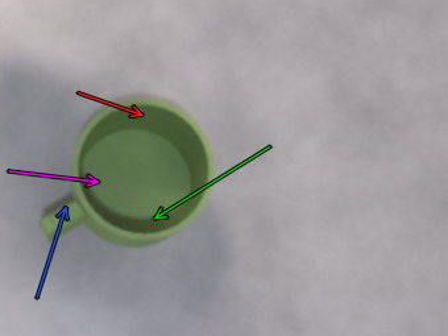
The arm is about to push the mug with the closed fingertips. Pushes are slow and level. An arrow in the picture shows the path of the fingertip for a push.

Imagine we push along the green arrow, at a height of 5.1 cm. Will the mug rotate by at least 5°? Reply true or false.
true
